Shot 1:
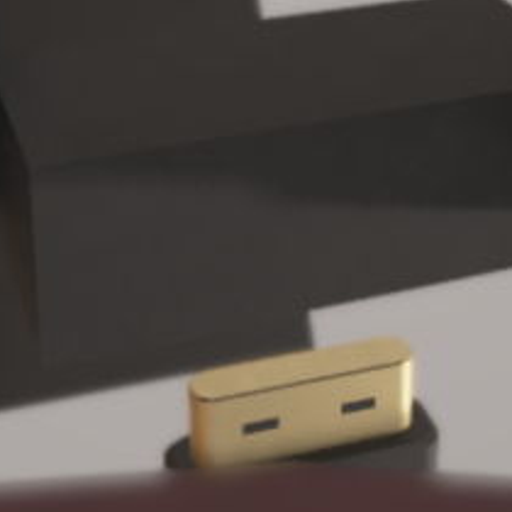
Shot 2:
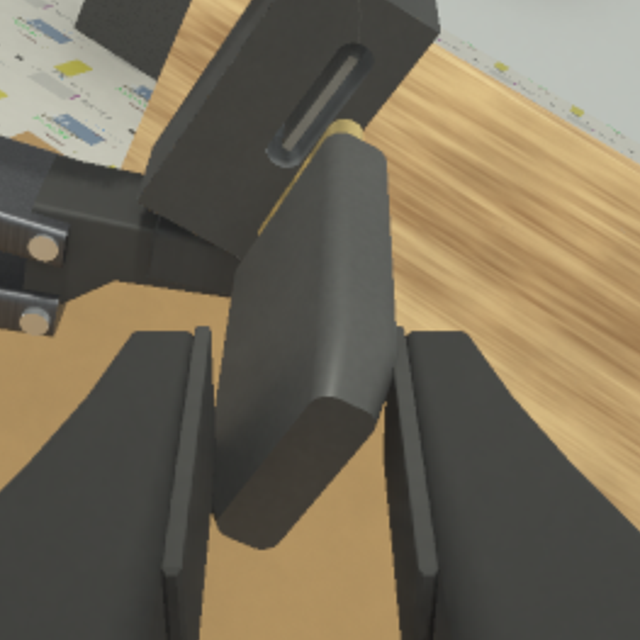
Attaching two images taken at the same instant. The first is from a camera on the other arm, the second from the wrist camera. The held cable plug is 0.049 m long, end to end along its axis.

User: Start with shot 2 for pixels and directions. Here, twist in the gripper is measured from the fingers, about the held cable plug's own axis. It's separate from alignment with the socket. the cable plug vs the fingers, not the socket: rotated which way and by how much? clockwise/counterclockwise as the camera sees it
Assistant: clockwise, 30°

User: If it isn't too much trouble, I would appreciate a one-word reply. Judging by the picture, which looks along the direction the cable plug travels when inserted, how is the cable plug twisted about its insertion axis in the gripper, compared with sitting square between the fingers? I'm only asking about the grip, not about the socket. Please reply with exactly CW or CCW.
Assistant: CW

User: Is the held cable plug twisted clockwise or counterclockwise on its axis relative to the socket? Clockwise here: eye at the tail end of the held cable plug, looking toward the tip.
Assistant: counterclockwise

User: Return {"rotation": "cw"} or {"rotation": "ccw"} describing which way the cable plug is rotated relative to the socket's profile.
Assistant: {"rotation": "ccw"}

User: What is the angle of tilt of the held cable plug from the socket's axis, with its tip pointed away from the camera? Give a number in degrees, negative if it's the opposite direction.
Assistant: 1

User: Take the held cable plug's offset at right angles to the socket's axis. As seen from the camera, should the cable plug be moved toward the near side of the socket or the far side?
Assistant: near
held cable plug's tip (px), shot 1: [302, 366]
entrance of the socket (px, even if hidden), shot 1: [333, 212]
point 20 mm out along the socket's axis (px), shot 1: [330, 405]
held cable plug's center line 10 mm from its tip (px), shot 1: [302, 457]
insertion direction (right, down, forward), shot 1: [0.00, -0.95, -0.32]
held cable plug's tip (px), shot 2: [310, 184]
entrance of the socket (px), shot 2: [319, 107]
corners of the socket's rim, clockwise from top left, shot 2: [347, 36], [381, 57], [292, 173], [260, 154]
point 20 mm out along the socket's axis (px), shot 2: [314, 185]
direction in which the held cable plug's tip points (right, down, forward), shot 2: [0.04, -0.52, 0.85]
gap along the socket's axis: 15.7 mm
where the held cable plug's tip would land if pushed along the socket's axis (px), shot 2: [314, 123]
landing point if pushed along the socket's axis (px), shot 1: [303, 212]

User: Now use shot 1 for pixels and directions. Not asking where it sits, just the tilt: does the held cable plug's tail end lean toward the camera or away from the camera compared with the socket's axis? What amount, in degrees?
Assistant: 0°
